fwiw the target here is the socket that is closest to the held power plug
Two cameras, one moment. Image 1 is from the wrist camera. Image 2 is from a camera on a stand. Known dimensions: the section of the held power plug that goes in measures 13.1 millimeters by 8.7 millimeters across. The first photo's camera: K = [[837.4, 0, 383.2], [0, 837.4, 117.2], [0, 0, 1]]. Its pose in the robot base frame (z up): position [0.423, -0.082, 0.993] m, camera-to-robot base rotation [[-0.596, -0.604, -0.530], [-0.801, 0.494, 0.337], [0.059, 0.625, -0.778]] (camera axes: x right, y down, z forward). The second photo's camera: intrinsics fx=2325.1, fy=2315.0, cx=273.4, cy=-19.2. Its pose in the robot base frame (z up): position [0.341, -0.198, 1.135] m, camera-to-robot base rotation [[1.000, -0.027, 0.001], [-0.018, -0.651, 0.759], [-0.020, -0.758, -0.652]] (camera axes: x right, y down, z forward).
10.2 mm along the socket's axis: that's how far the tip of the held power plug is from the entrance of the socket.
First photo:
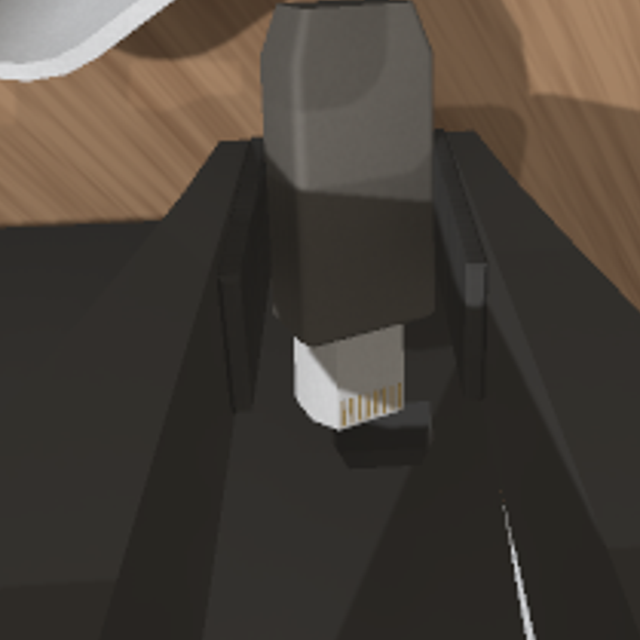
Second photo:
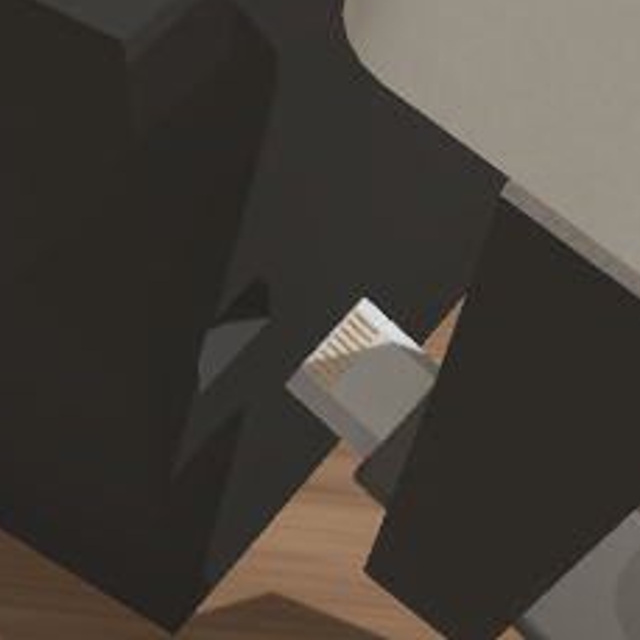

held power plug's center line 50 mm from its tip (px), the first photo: (345, 15)
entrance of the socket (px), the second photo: (234, 328)
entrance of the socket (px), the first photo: (383, 434)
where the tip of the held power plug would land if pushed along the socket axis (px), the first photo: (358, 445)
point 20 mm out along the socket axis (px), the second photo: (380, 406)
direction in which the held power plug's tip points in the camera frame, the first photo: [0.02, 0.97, 0.22]
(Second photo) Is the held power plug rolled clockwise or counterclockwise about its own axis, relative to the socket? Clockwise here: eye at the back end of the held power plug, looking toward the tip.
counterclockwise
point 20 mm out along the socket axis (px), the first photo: (382, 346)
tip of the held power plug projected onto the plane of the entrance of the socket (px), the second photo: (252, 301)
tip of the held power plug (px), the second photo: (325, 339)
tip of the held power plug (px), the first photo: (356, 403)
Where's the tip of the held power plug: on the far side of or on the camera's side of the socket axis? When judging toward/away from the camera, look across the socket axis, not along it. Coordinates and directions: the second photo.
far side
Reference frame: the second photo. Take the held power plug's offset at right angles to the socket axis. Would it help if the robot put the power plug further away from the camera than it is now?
No
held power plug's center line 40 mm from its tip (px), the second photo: (590, 584)
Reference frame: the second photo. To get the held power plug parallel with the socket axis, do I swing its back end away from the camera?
no
